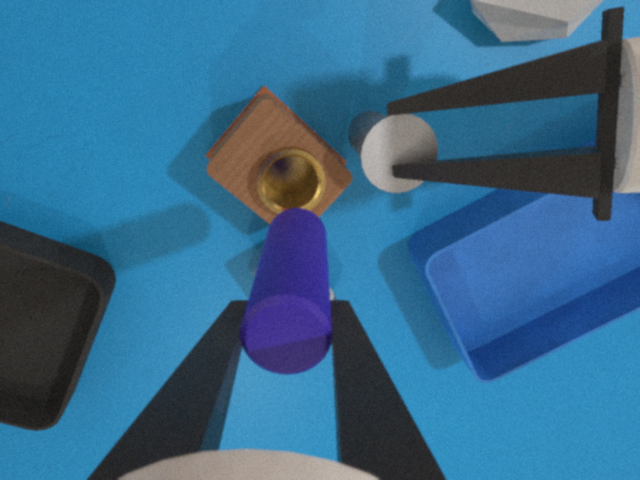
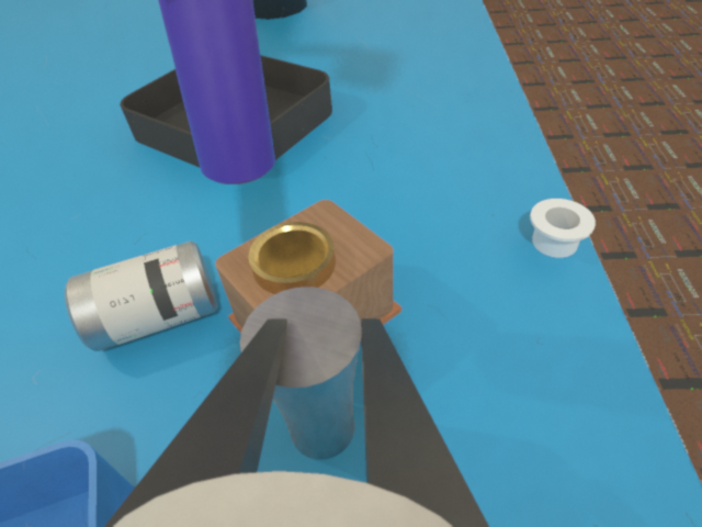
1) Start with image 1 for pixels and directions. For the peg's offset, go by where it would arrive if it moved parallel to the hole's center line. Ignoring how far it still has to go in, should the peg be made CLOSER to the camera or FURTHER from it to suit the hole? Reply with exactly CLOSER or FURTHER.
CLOSER

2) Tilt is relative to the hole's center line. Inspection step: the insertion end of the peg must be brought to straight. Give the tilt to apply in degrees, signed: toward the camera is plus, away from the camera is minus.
2°

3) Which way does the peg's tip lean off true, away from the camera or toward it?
Away

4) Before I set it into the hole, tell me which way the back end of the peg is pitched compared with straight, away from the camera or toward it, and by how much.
Toward the camera by 2°

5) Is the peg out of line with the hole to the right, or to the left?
left

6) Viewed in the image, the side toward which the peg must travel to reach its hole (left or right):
Right

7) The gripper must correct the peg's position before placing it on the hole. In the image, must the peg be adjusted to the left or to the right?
To the right

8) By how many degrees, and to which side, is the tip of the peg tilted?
7° to the right
